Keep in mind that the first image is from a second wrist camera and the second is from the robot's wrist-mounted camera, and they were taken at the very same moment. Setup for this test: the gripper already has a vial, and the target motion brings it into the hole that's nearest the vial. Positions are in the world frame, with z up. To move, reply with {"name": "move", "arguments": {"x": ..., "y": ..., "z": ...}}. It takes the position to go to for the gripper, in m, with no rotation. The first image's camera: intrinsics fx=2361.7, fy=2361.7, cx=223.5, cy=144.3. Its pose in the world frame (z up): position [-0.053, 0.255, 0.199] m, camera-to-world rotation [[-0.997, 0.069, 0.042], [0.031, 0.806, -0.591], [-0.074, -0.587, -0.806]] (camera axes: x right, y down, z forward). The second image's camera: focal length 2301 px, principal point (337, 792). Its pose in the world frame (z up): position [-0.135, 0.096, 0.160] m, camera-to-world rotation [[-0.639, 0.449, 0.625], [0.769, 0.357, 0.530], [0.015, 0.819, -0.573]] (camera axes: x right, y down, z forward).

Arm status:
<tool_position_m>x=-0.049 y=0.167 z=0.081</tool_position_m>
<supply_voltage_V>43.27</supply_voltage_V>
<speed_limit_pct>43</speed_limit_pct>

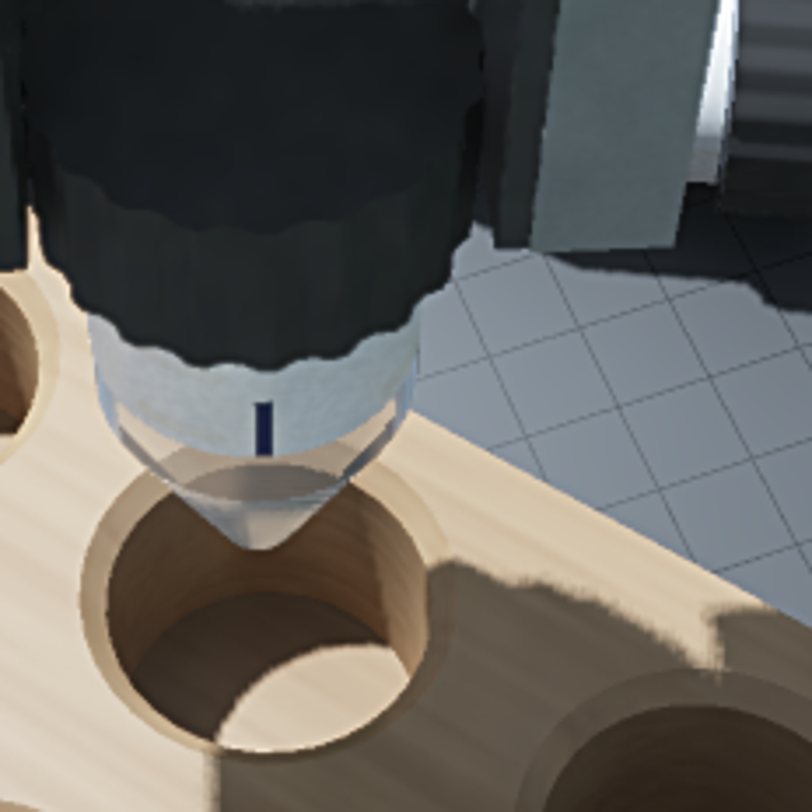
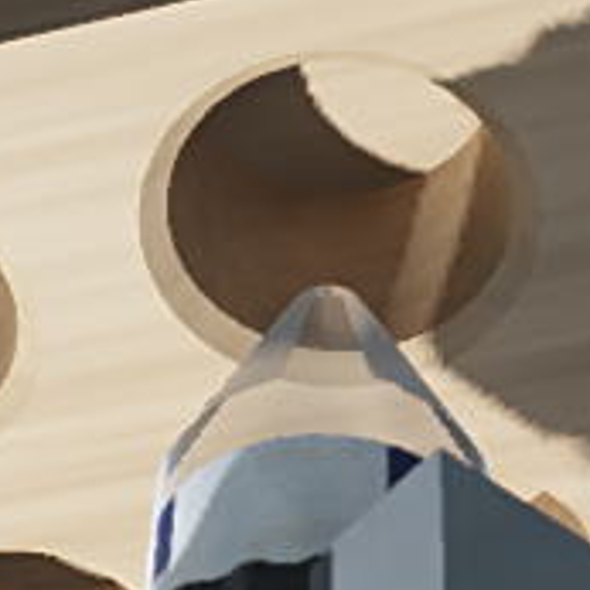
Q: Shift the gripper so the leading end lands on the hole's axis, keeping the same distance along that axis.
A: {"name": "move", "arguments": {"x": -0.050, "y": 0.167, "z": 0.081}}

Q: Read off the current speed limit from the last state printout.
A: 43%

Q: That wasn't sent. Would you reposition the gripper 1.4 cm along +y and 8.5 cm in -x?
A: {"name": "move", "arguments": {"x": -0.134, "y": 0.181, "z": 0.081}}
